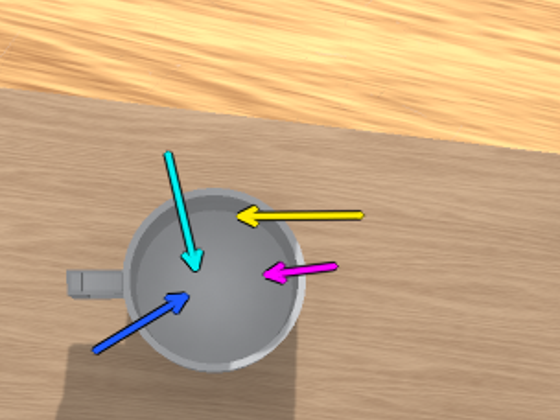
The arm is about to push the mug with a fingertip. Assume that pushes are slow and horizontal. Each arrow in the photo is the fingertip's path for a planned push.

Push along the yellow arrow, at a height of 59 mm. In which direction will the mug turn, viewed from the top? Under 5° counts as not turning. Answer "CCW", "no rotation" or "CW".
CCW
